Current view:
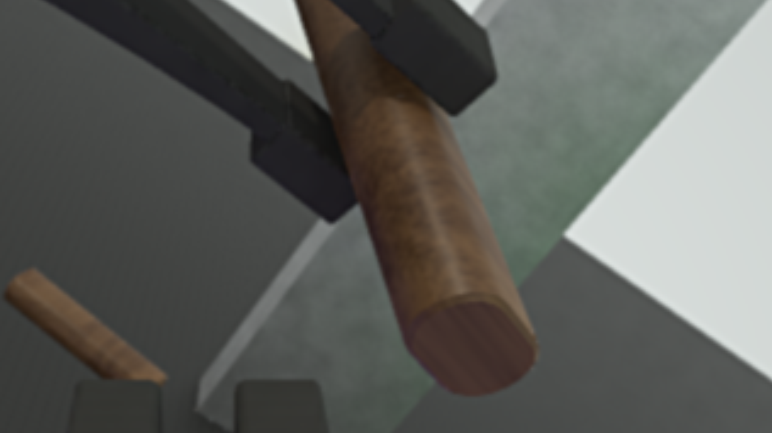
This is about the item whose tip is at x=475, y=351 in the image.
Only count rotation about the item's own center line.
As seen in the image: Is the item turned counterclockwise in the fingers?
no
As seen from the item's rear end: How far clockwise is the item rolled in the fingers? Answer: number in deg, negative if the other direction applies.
-14
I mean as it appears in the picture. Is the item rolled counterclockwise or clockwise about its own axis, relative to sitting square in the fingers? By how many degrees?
clockwise, 14 deg
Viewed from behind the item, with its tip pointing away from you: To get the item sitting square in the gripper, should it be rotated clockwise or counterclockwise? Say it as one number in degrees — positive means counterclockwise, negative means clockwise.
-14
